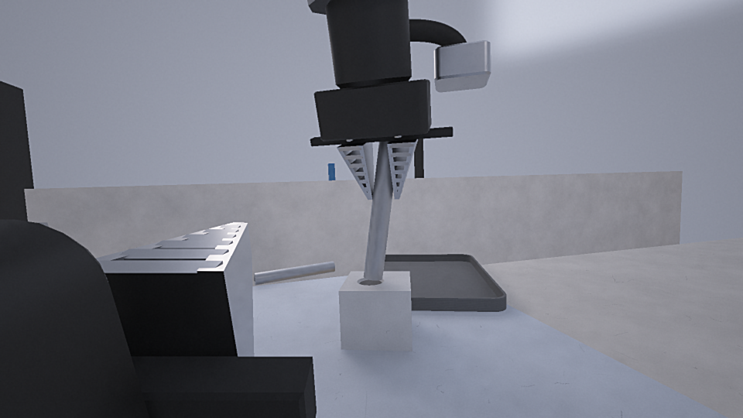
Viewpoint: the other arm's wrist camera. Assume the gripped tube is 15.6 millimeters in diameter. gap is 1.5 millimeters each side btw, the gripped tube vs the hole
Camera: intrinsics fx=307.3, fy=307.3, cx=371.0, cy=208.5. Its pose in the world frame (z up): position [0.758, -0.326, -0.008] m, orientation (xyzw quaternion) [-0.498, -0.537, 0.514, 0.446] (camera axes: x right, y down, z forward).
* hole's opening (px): [370, 281]
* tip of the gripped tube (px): [373, 277]
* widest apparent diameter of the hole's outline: 23 px
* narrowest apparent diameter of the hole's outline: 7 px
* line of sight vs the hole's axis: 72.7 deg
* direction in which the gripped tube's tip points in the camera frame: [-0.11, 0.99, 0.10]
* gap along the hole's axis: 3.4 mm
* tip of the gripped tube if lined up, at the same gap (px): [370, 277]
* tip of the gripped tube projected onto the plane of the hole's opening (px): [373, 281]
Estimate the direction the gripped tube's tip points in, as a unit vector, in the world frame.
[-0.01, -0.15, -0.99]
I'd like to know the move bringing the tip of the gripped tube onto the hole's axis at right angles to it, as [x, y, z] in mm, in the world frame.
[-1.0, -2.2, 0.0]
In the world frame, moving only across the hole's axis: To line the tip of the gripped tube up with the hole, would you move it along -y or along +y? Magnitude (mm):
2.2 mm -y
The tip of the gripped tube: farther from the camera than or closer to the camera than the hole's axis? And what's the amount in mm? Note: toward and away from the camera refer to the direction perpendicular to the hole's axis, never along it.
Hard to tell from this view: probably between 8.0 mm closer and 4.0 mm farther. A closer look or another angle would help.
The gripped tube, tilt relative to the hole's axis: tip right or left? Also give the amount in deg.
8.4 deg left
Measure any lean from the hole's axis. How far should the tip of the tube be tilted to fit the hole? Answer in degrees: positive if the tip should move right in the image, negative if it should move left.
+8.4°
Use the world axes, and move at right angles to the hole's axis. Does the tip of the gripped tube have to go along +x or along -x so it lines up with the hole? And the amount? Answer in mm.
Unclear from this view: somewhere between 3.0 mm -x and 8.0 mm +x. I'd look again from closer, or from another side.
